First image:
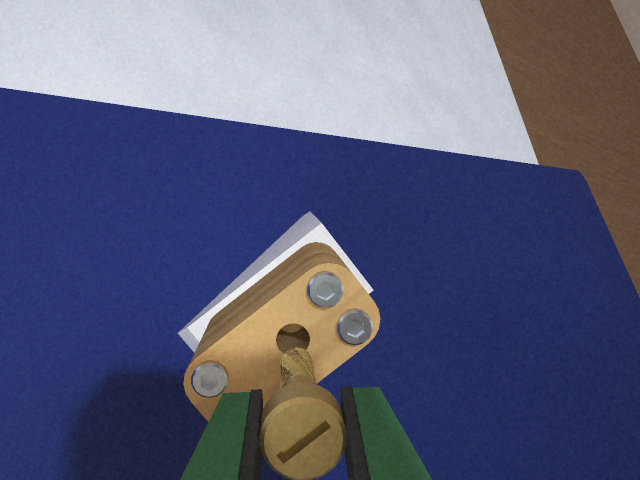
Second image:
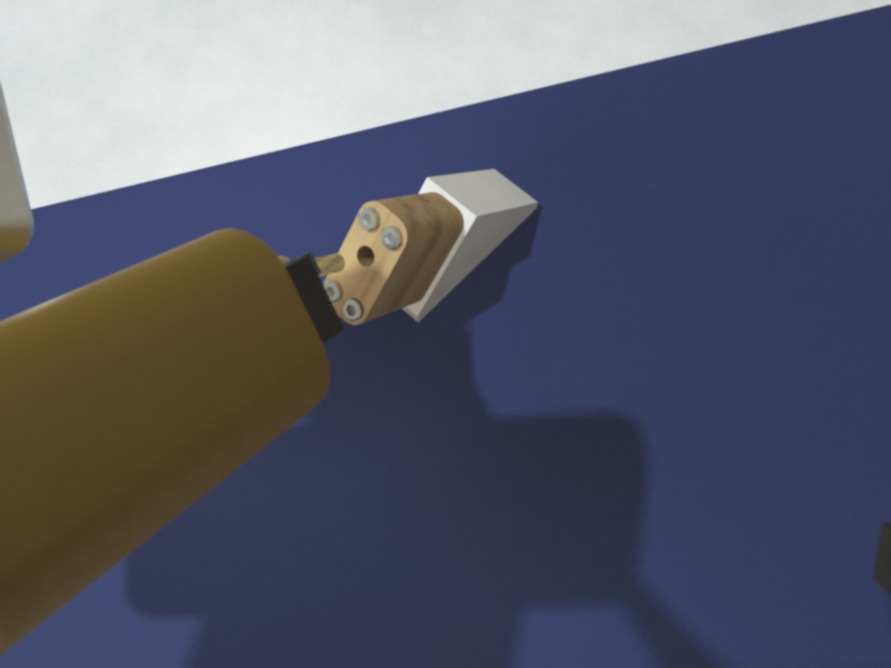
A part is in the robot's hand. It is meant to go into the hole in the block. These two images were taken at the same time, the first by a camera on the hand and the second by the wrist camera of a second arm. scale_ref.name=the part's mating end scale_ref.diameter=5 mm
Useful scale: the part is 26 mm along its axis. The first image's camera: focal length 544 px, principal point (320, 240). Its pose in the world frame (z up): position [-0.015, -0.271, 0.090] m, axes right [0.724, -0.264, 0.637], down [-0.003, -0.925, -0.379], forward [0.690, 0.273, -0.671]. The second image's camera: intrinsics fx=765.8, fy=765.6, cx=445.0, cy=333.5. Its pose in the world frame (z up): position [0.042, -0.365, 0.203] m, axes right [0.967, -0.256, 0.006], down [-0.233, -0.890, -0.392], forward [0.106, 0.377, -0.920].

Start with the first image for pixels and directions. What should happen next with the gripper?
It's lined up and straight, so push it straight in.
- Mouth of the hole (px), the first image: (293, 339)
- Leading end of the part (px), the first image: (296, 362)
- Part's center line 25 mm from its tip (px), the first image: (303, 436)
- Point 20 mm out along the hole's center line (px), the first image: (297, 381)
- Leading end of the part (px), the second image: (338, 262)
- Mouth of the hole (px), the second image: (365, 256)
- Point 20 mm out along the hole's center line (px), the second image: (319, 268)
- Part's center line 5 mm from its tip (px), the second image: (326, 265)
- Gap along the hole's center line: 12.5 mm
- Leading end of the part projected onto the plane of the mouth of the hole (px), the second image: (365, 255)
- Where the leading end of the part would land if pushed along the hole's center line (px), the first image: (293, 338)
